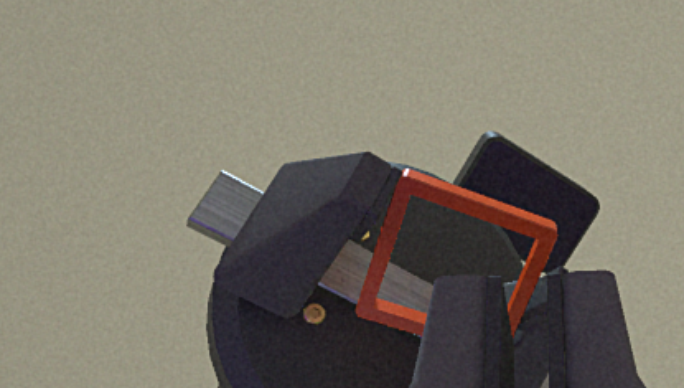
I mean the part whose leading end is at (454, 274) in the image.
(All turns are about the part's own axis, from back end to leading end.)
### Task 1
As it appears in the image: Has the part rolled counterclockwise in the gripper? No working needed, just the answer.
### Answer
yes
